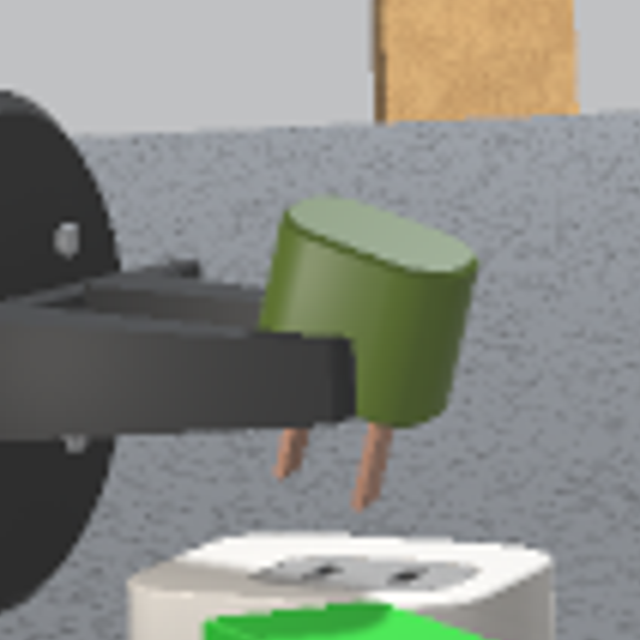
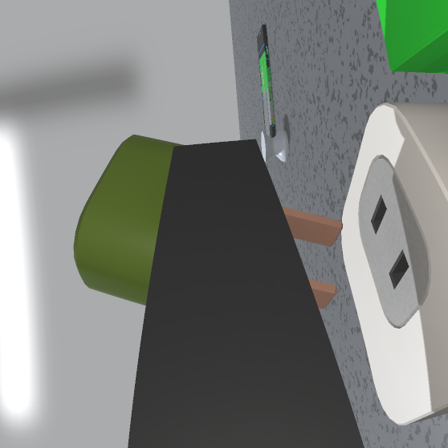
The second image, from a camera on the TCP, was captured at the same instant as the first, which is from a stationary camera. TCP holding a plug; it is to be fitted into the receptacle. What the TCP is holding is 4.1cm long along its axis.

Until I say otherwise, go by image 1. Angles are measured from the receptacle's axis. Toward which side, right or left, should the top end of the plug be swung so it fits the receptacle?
left
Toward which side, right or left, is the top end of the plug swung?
right
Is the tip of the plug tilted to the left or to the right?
The tip is tilted to the left.
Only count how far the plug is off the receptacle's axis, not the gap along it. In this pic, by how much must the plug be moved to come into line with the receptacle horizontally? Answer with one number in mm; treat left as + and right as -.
-5.2 mm
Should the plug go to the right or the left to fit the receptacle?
It should go to the right.
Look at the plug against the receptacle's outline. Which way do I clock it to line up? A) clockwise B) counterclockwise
B
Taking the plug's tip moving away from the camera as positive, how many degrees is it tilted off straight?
14.6°
